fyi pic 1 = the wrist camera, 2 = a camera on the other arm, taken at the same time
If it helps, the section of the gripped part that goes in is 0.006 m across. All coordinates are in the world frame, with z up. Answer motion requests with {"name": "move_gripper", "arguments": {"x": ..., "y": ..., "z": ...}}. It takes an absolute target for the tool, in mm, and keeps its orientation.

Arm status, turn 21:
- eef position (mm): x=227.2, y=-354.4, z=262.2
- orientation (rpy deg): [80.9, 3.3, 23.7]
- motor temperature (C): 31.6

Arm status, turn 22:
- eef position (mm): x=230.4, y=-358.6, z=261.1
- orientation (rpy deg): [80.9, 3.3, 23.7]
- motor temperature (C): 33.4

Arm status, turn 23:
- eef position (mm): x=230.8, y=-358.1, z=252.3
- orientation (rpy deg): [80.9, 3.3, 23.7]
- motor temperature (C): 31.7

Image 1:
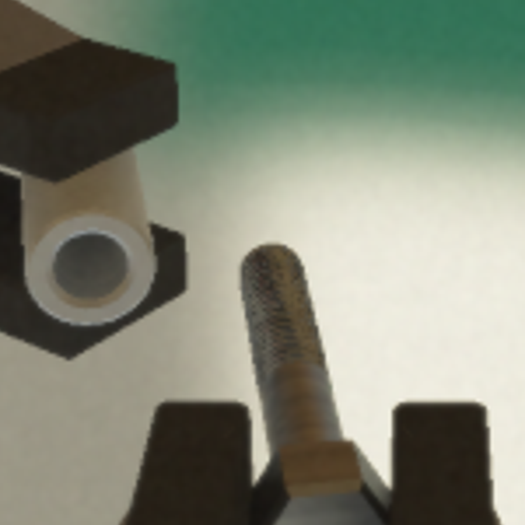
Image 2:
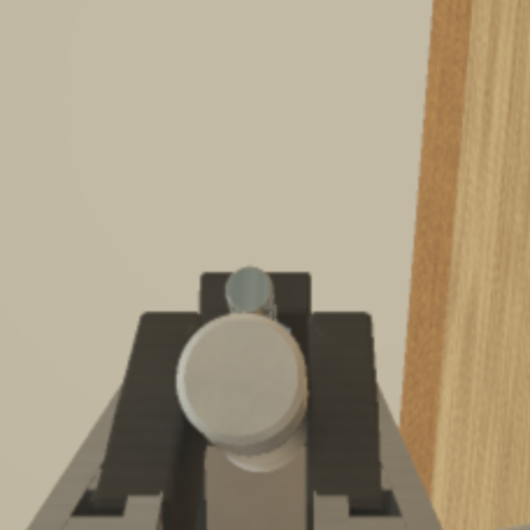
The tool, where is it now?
x=230.8, y=-358.1, z=252.3
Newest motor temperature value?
31.7 C
